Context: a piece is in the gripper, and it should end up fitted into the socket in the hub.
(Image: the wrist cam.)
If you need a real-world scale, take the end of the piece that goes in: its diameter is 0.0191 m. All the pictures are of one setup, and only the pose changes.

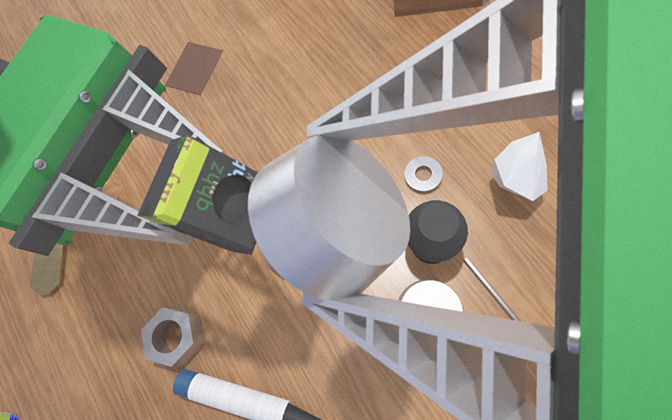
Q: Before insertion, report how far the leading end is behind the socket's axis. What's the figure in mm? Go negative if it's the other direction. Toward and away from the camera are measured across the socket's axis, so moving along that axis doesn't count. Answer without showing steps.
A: 1.9
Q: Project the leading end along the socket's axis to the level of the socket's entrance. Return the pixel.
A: [237, 247]

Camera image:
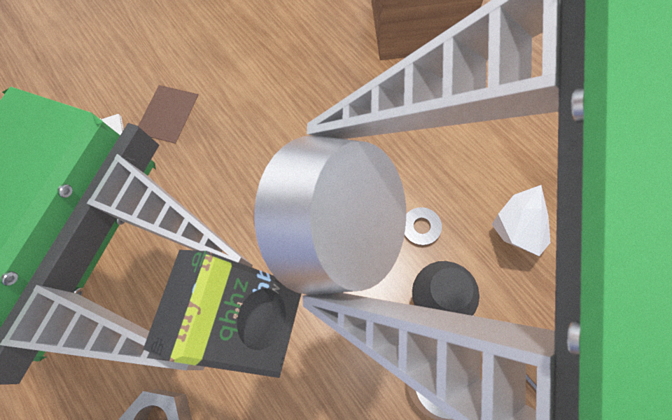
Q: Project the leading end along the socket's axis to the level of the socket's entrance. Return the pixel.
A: [270, 214]

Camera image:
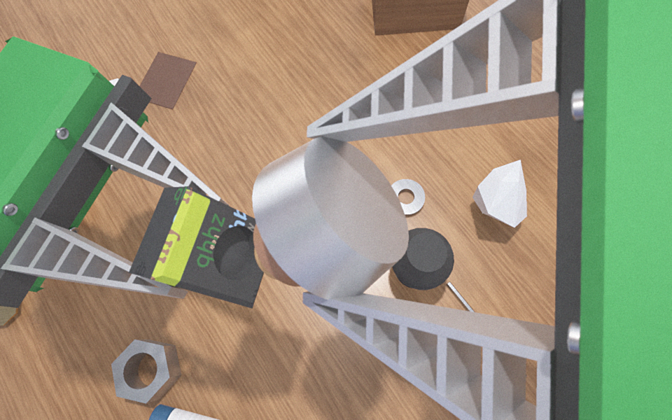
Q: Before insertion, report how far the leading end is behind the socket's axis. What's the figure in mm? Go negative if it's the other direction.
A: 0.0
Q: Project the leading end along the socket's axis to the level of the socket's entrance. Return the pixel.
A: [237, 252]

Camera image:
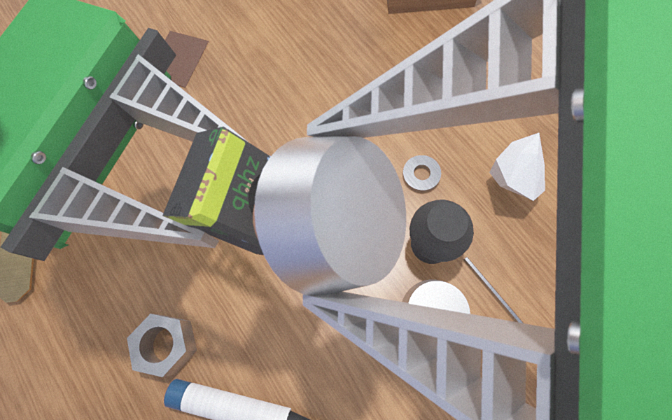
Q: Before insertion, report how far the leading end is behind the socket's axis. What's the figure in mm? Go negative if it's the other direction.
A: -5.3
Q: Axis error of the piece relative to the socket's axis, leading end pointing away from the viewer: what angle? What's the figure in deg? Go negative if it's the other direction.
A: 0
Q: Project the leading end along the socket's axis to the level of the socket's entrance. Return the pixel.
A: [258, 220]

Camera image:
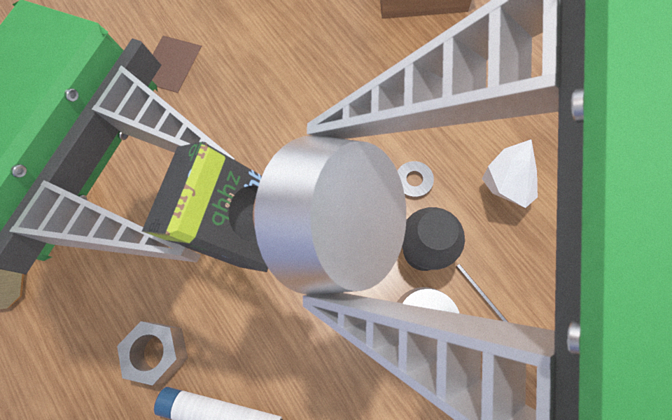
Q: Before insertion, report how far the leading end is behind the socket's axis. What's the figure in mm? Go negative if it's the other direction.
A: 0.0
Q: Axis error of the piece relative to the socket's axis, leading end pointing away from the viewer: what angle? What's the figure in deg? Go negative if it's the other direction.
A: 0
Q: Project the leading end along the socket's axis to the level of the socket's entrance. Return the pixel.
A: [252, 213]

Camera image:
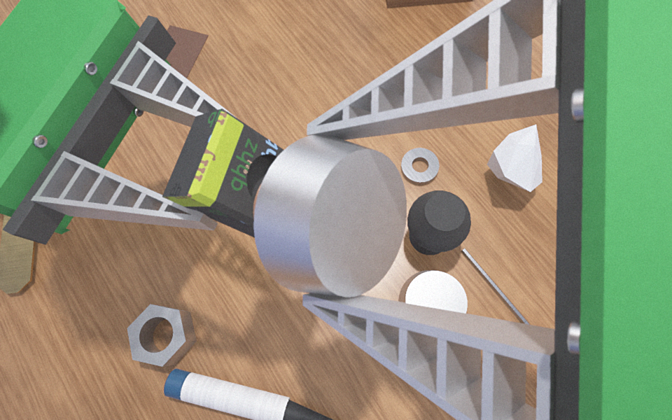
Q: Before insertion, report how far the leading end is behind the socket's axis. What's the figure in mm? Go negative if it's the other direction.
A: -6.6
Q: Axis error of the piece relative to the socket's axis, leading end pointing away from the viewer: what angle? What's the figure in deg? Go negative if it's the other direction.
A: 1
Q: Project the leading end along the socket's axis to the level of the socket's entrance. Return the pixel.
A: [255, 204]

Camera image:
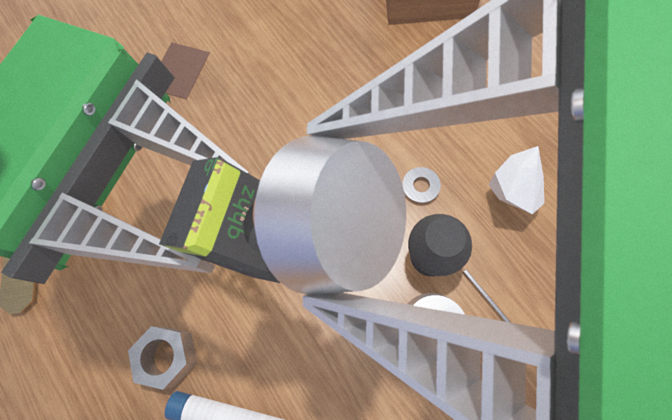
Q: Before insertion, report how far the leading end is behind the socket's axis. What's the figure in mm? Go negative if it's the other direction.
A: -5.3
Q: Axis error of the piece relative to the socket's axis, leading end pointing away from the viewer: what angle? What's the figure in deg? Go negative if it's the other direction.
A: -1
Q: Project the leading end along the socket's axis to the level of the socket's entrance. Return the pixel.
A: [254, 213]

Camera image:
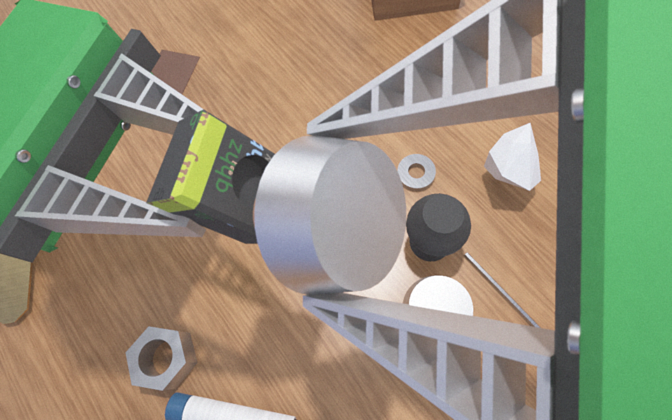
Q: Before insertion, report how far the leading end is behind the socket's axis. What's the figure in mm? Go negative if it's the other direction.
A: -2.3
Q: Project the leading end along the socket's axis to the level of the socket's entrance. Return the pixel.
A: [255, 215]
